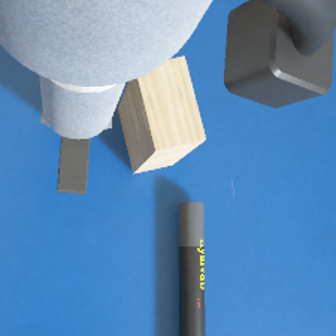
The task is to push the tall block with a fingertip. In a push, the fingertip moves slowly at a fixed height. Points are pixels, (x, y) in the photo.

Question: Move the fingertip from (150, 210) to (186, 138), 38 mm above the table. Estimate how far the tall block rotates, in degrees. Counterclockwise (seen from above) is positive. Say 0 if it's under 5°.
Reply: 25

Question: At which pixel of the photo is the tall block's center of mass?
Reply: (156, 121)

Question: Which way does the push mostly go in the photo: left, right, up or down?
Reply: up
